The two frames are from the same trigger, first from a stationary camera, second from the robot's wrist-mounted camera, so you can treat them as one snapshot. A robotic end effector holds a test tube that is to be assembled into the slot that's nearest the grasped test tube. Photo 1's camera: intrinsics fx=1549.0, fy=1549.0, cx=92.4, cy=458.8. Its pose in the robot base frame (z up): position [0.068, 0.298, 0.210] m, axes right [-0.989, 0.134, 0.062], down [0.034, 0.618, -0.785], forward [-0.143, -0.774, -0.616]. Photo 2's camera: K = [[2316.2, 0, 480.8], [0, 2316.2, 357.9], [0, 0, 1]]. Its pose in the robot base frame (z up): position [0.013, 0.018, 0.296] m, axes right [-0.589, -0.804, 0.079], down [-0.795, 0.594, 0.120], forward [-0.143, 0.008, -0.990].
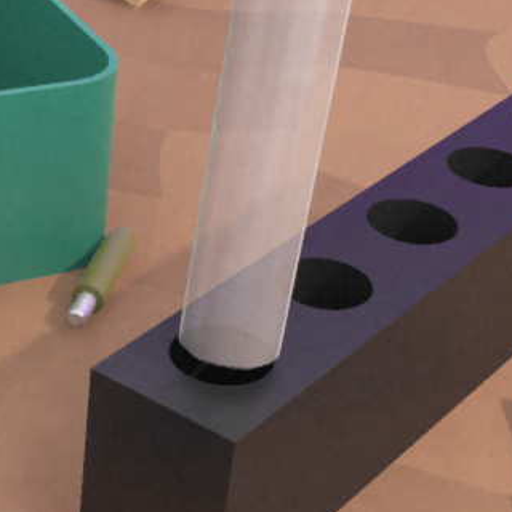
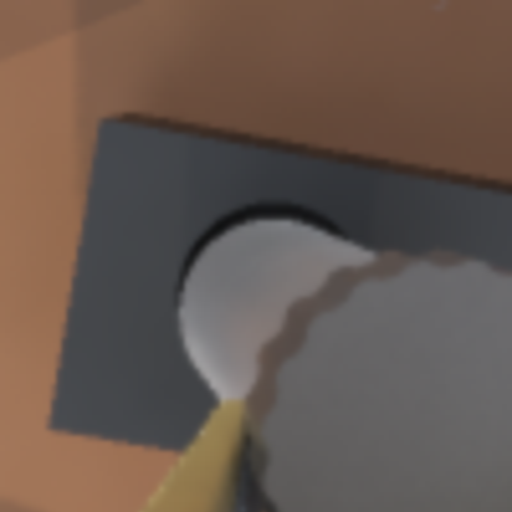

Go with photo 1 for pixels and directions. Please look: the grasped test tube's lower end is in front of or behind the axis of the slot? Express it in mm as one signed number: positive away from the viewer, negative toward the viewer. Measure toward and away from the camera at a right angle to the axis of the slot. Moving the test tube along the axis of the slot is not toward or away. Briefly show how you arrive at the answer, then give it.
Leading end at (228, 346), slot at (221, 354)
Gap along the axis ≈ 2.6 mm
Pushed straight in, it lands at (227, 357)
Its miss has a component of 1.6 px toward the viewer
Scale that way ≈ 2.65 px/mm
Offset = 1.6 / 2.65 = 0.6 mm
Answer: -0.6
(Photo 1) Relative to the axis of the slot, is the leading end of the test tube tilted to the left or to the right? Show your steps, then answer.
Leading end at (228, 346)
50 mm back along its center line: (270, 117)
If it were straight, that would be at (259, 127)
The difference has a component of 10.1 px to the right
At about 5.25 px/mm, that's 10.1 / 5.25 = 1.9 mm
Its tail end leans asin(1.9 / 50) = 2° that way, so its leading end points to the left
Answer: Left
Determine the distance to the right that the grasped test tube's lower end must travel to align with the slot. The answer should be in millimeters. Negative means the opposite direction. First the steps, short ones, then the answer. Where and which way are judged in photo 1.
Leading end at (228, 346), slot at (221, 354)
Gap along the axis ≈ 2.6 mm
Pushed straight in, it lands at (227, 357)
Its miss has a component of 5.8 px to the right
Scale that way ≈ 4.76 px/mm
Offset = 5.8 / 4.76 = 1.2 mm
Answer: -1.2
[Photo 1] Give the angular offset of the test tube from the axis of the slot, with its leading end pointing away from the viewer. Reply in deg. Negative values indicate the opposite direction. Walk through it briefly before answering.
If it were straight, the test tube would be seen about 57° from end-on
It's seen about 64° from end-on
Its tail end leans 64 - 57 = 7° away from the viewer, so its leading end points toward the viewer
Answer: -7
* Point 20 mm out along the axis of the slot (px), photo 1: (232, 273)
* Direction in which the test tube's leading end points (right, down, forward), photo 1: [-0.12, 0.85, 0.52]
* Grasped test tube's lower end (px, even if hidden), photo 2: (272, 312)
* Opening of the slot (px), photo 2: (274, 298)
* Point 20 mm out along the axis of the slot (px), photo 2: (272, 316)
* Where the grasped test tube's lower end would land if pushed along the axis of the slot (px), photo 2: (273, 310)
